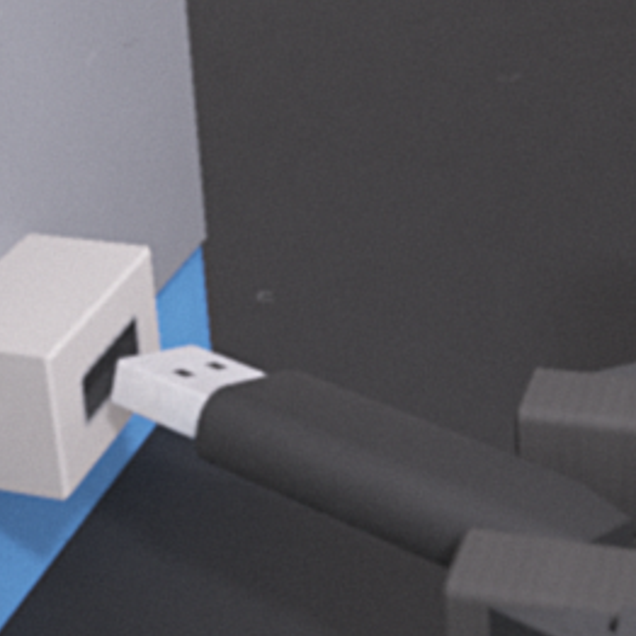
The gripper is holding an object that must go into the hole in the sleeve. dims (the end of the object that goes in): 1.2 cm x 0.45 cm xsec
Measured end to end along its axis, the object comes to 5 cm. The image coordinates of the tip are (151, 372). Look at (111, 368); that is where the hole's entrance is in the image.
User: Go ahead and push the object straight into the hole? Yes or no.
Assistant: No. Tilt the object's tail end 12.2 deg up in the image and 12.4 deg farther from the camera, pivoting on its tip. Roll it 19.2 deg counterclockwise, as seen from its tail end. Then push it straight in.
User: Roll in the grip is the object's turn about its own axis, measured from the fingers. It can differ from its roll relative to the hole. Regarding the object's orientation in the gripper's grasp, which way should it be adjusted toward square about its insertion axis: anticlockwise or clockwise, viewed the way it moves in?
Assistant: Anticlockwise
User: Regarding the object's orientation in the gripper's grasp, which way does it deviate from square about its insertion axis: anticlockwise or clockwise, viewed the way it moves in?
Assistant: Clockwise
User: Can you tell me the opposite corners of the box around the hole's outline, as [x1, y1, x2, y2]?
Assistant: [80, 316, 139, 423]
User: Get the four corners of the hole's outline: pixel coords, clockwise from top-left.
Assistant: (134, 316), (139, 359), (86, 423), (80, 378)
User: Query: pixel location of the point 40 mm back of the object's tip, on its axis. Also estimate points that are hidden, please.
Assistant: (499, 517)
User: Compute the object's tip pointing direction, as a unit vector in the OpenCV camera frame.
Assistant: [-0.82, -0.27, 0.51]
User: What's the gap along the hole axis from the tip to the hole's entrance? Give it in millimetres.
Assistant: 4.3 mm
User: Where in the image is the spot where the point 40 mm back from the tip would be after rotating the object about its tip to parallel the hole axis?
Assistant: (547, 426)
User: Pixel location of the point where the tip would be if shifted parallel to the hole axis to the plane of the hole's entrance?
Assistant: (112, 367)
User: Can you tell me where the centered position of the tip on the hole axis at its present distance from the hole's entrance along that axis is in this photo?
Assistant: (150, 374)
